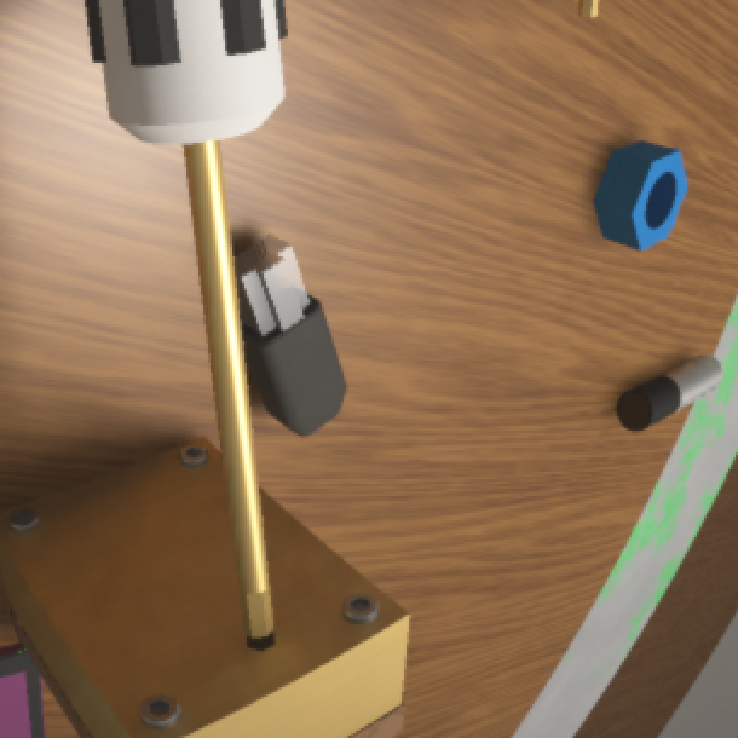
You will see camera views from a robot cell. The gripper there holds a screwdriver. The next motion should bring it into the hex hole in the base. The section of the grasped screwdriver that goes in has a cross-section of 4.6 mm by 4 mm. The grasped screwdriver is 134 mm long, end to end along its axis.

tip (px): [258, 630]
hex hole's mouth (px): [260, 640]
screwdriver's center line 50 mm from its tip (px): [227, 359]
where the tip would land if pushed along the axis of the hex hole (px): [259, 635]
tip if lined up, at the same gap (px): [260, 634]
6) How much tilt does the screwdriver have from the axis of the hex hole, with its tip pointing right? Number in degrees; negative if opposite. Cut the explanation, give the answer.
2
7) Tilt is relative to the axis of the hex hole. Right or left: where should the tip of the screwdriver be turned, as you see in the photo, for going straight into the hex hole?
left
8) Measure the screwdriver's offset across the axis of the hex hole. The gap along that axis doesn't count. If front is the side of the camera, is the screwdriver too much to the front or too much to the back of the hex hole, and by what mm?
Too much to the back, 0.9 mm.
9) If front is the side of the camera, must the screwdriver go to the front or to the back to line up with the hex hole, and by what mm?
To the front, 0.9 mm.
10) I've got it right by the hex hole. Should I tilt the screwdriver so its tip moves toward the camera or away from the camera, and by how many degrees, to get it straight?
Tip away from the camera, 7°
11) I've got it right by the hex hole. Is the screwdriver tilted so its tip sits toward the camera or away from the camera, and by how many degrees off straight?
Tip toward the camera, 7°
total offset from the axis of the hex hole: 1.0 mm
